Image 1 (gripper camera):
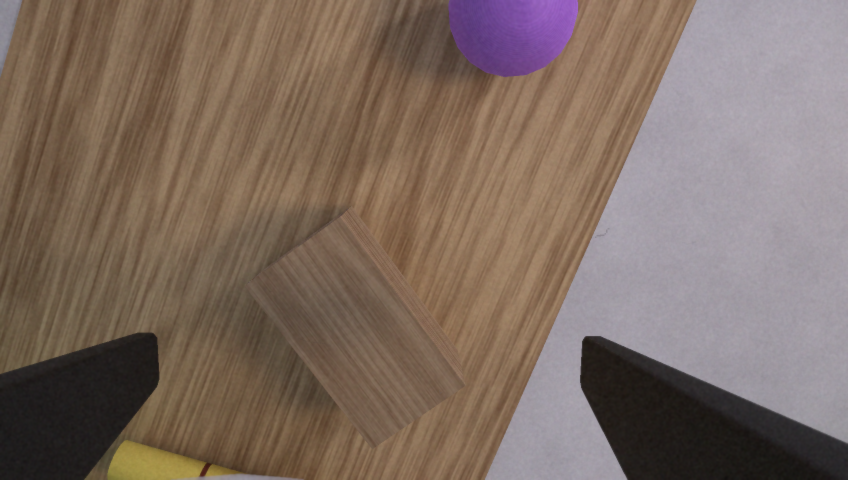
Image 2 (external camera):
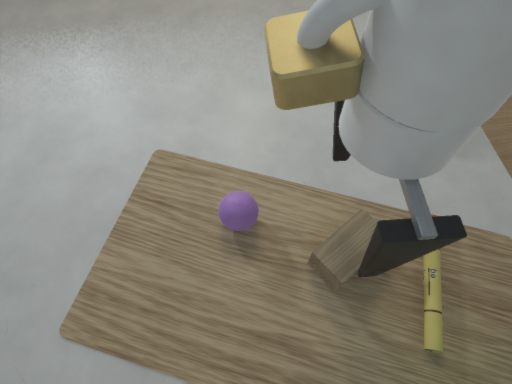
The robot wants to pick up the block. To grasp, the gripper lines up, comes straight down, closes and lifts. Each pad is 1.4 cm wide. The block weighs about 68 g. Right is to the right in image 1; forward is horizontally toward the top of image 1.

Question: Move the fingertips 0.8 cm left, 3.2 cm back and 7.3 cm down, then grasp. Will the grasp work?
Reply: Yes.

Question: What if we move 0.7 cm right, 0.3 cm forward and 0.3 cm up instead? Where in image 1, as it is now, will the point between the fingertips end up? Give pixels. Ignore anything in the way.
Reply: [397, 353]

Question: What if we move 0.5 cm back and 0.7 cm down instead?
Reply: [373, 369]
